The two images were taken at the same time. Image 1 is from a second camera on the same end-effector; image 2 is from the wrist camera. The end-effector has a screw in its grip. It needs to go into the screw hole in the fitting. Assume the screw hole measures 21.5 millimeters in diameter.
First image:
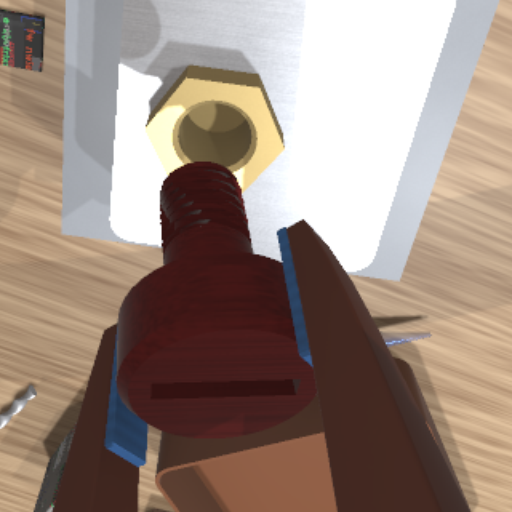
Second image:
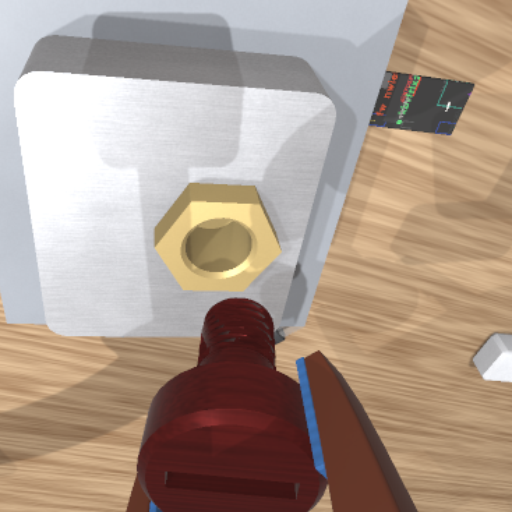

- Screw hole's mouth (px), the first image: (214, 139)
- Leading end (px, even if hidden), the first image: (199, 190)
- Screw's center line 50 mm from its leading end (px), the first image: (224, 378)
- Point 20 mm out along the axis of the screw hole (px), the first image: (211, 174)
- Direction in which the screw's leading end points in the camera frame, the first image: [-0.08, -0.60, 0.79]
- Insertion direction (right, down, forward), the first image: [0.07, -0.46, 0.88]
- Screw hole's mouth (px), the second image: (219, 249)
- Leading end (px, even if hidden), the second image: (238, 325)
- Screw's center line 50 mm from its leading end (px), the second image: (231, 476)
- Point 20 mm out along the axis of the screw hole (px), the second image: (225, 292)
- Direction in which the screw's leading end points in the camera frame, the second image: [0.05, -0.54, 0.84]
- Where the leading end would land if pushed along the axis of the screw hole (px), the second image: (226, 254)
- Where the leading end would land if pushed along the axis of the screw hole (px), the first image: (206, 133)
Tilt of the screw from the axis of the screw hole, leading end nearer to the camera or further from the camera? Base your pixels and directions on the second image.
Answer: Further
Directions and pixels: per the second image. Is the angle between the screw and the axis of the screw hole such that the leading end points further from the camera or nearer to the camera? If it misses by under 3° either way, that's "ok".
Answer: Further
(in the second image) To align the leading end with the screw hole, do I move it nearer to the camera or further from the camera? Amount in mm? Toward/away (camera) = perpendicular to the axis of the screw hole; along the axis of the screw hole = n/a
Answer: Nearer, 2 mm
